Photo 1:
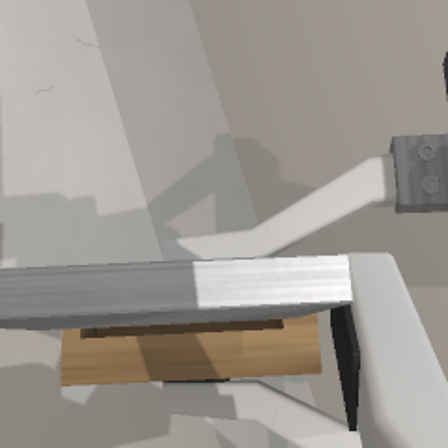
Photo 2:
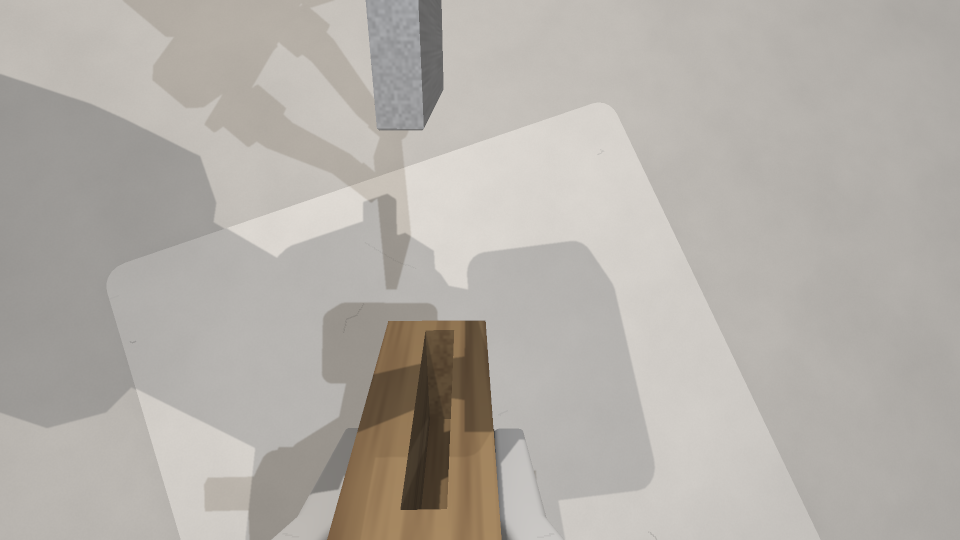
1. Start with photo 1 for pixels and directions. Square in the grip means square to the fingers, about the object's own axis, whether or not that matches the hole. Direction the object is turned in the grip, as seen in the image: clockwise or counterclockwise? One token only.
counterclockwise

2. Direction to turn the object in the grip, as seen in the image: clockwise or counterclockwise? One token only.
clockwise

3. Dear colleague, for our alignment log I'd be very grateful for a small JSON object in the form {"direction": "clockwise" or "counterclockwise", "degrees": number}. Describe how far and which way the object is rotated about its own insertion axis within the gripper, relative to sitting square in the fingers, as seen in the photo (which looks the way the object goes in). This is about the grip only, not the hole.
{"direction": "counterclockwise", "degrees": 2}
